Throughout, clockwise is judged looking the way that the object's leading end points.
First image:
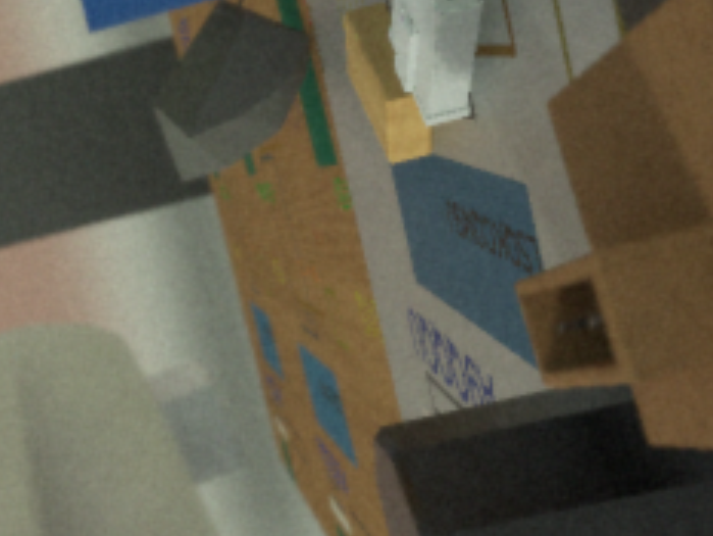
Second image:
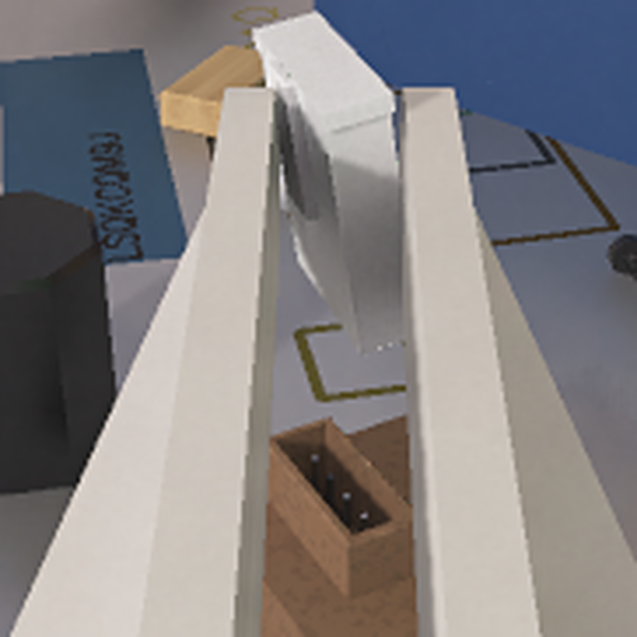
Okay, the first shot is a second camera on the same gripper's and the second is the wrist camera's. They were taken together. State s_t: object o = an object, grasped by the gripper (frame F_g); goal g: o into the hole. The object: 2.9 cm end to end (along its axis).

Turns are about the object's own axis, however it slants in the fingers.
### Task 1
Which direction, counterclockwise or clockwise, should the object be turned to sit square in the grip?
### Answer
Clockwise

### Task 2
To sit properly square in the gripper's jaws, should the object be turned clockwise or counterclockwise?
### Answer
Clockwise
